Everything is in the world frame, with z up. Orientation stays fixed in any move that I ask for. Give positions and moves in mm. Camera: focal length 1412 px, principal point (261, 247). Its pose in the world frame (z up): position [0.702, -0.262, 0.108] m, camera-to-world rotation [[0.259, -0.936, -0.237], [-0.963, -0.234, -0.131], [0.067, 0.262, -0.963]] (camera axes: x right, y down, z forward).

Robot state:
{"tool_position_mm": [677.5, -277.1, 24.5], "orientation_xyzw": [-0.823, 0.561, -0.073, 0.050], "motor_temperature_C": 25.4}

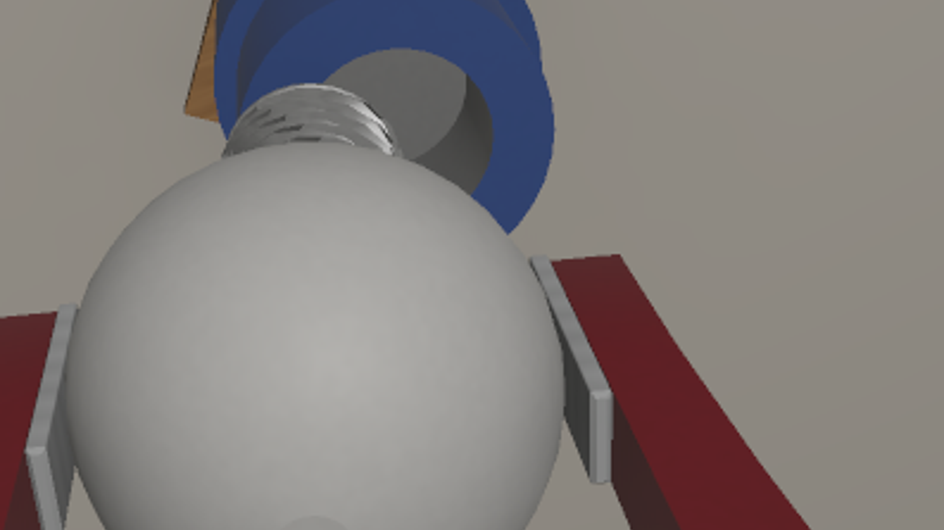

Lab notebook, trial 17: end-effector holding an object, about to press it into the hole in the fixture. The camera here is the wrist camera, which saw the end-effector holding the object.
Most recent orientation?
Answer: [-0.823, 0.561, -0.073, 0.050]
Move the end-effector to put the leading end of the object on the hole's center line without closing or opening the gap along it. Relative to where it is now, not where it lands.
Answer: [2.0, -6.6, 0.4]
